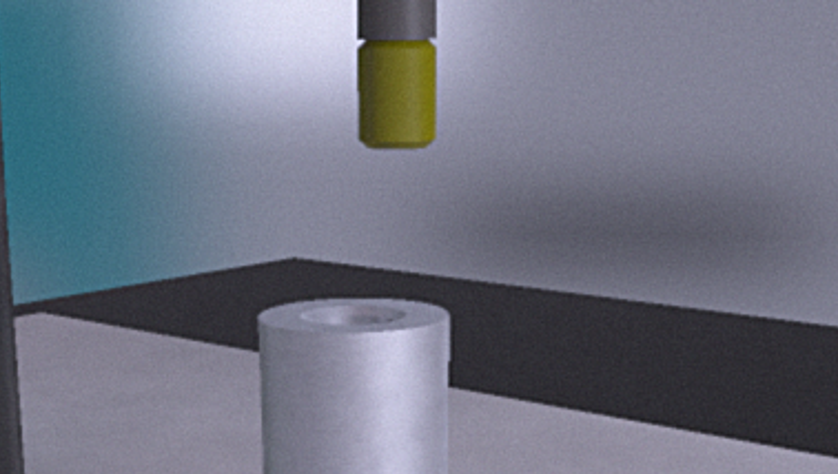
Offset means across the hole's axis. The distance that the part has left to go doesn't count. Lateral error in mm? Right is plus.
5.6 mm
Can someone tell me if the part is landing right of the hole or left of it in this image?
It's landing right of it.
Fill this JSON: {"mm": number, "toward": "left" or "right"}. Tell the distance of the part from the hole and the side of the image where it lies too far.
{"mm": 5.6, "toward": "right"}
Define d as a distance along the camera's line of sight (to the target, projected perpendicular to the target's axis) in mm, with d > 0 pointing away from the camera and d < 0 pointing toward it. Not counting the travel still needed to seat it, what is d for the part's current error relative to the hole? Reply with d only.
7.5
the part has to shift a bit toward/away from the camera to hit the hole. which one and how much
toward, 7.5 mm
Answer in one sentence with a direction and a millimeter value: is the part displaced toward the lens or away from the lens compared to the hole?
It is displaced 7.5 mm away from the lens.
